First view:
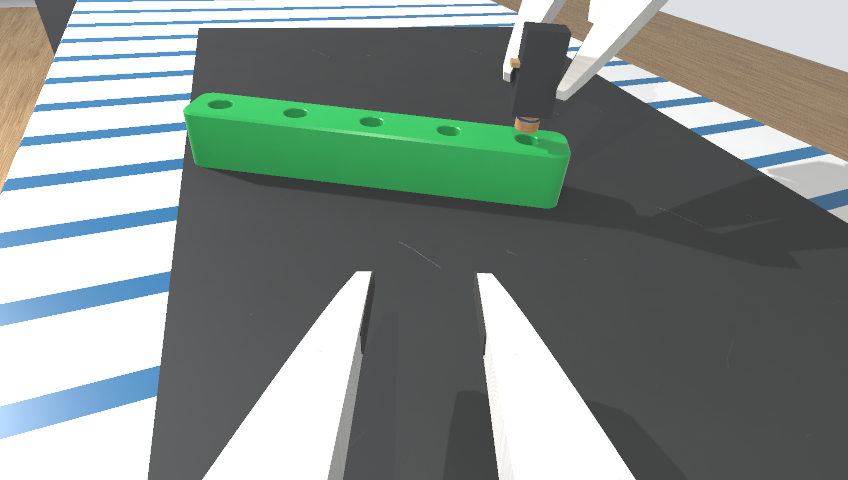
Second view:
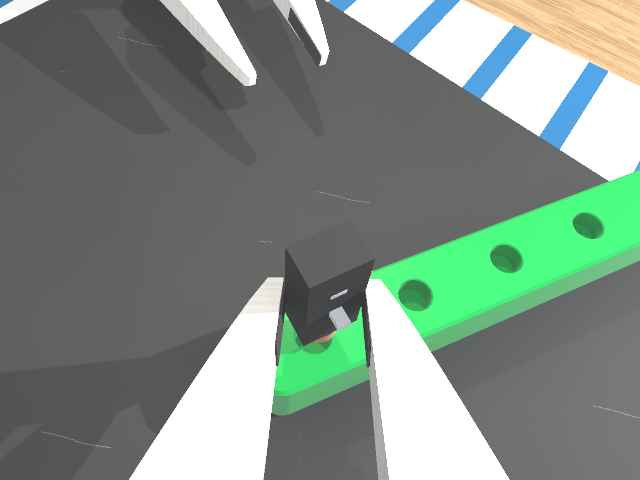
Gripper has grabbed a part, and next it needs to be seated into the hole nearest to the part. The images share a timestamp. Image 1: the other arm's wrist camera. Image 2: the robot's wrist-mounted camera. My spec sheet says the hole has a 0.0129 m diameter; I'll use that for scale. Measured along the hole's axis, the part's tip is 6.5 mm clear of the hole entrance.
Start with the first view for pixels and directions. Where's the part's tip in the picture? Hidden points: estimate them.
(526, 128)
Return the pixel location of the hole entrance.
(526, 139)
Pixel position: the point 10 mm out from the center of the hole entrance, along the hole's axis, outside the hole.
(530, 122)
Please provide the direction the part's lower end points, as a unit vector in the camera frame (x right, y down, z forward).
[-0.07, 0.78, 0.62]
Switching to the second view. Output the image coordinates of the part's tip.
(318, 326)
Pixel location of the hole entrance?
(313, 335)
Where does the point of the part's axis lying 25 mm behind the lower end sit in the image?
(323, 295)
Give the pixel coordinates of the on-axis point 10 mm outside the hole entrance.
(315, 325)
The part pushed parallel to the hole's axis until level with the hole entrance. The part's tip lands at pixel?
(317, 332)
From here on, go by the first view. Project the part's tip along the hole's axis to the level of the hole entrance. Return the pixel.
(523, 139)
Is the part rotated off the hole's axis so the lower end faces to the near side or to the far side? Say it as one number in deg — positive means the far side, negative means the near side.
2
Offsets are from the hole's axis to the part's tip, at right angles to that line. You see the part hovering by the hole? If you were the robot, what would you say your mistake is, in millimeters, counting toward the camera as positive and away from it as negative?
+1 mm
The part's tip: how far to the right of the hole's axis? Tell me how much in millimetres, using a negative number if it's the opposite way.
-2
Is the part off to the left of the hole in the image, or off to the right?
It's off to the left.
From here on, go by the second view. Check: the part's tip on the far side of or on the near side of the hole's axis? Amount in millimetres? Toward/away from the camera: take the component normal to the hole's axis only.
1 mm to the far side
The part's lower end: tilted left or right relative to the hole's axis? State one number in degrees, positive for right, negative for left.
1
